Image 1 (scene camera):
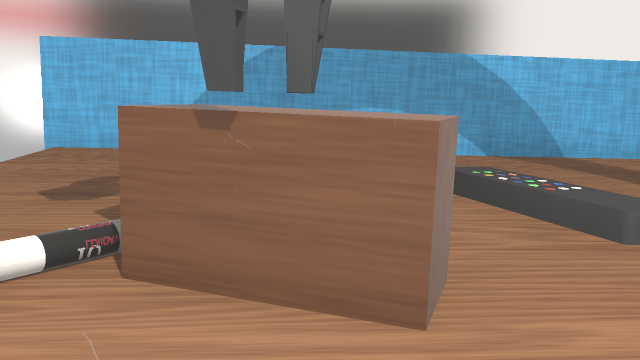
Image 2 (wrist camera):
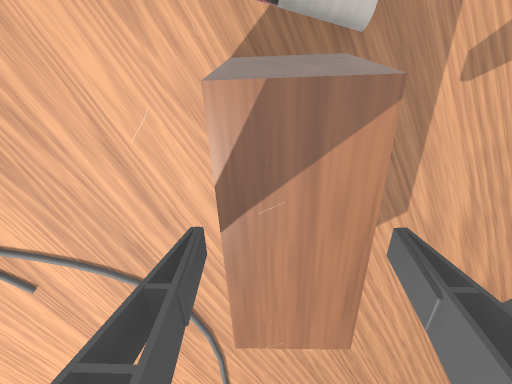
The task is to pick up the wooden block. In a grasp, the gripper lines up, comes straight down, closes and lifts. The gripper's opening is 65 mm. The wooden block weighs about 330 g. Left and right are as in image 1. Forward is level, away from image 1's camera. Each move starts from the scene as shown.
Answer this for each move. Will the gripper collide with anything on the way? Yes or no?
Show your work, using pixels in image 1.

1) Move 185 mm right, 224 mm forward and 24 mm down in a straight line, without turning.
Path of the gripper's tip: (267, 92) to (515, 128)
Height above the table: 80 mm to 57 mm
Nothing is in the way.
Answer: No

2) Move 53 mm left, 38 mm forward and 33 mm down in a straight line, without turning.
Path of the gripper's tip: (267, 92) to (167, 155)
Height above the table: 80 mm to 48 mm
After 18 mm, a finger hits the wooden block at (184, 108).
Answer: Yes
